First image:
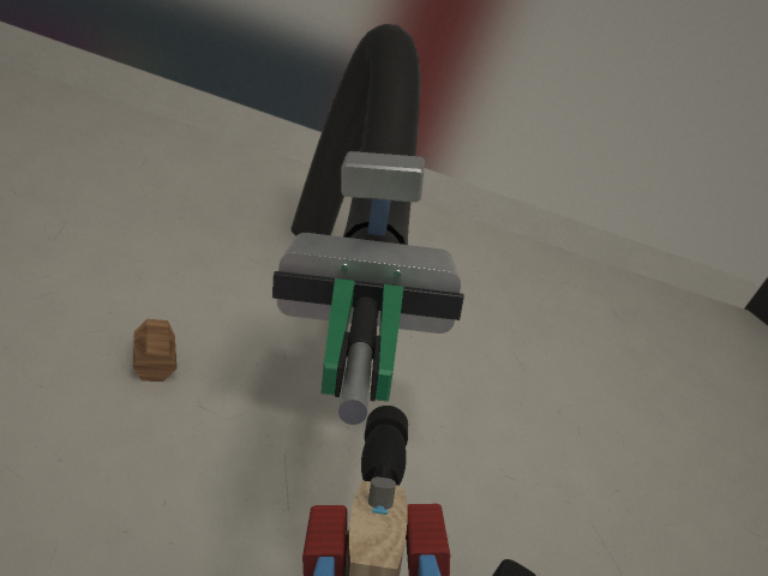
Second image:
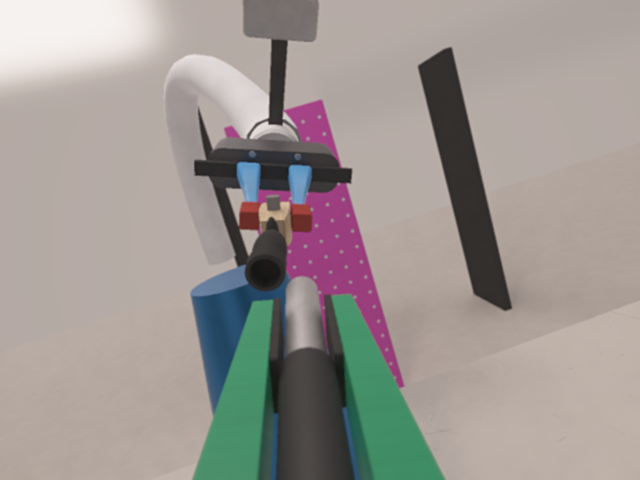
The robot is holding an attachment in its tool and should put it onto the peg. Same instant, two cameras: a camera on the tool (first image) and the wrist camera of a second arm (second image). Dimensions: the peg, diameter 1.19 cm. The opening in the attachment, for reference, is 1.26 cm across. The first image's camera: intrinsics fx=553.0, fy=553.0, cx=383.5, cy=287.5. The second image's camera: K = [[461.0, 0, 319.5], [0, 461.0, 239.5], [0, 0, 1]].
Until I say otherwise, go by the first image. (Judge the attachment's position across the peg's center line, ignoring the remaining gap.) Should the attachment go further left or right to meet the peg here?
left
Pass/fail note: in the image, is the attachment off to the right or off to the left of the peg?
Off to the right
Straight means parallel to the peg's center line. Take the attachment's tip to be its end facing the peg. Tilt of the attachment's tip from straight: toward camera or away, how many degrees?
Away, 4.1°
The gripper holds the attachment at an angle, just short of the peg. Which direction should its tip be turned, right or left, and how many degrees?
Left, 2.5 degrees
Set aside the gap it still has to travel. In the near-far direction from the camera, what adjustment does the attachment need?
Move it farther from the camera.
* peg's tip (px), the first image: (352, 412)
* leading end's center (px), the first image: (387, 423)
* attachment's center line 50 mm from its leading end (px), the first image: (379, 507)
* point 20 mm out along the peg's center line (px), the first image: (349, 441)
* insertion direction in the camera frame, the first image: [0.02, -0.34, 0.94]
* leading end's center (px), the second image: (265, 273)
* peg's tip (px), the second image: (301, 291)
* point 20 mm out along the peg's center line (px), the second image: (300, 273)
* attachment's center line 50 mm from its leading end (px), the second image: (274, 232)
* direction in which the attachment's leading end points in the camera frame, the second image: [0.02, 0.34, -0.94]
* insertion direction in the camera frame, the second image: [0.07, 0.27, -0.96]
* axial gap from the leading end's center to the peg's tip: 11.6 mm
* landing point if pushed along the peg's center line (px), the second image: (263, 284)
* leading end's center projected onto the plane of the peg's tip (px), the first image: (387, 407)
